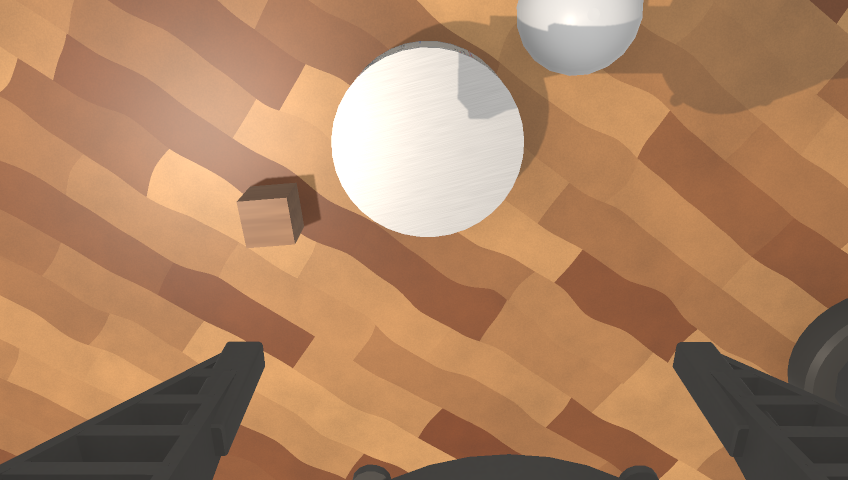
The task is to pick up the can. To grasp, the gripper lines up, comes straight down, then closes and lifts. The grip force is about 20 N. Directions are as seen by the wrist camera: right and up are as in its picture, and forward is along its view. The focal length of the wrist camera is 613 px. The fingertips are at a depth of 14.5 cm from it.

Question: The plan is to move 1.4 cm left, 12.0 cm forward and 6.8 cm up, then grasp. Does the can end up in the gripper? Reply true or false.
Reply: false

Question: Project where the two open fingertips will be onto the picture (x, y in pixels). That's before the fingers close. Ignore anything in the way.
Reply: (304, 145) and (528, 145)

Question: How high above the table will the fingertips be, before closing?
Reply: 3.9 cm
